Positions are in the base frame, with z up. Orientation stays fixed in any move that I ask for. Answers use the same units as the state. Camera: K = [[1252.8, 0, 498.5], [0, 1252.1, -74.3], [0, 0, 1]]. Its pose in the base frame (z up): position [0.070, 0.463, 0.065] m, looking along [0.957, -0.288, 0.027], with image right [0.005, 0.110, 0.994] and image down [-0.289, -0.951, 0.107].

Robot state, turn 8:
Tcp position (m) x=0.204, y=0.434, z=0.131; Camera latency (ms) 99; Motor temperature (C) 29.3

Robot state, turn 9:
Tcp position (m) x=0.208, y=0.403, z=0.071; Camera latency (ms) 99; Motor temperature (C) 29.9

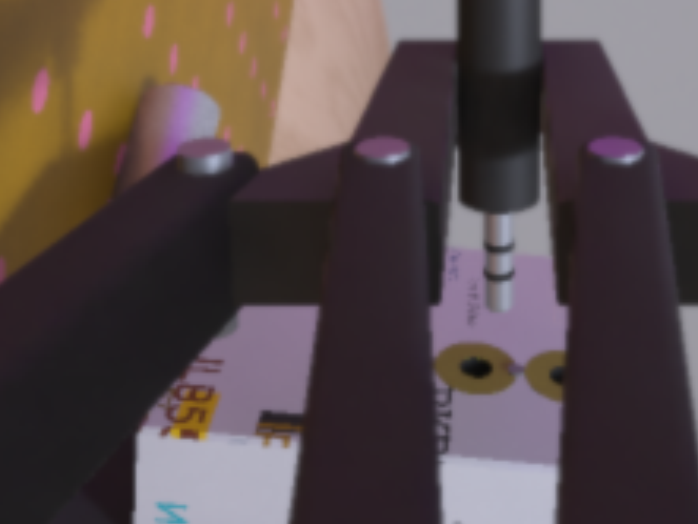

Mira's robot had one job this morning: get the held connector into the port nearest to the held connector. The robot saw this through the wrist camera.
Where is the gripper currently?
x=0.208, y=0.403, z=0.071
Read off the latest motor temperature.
29.9 C
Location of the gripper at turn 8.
x=0.204, y=0.434, z=0.131
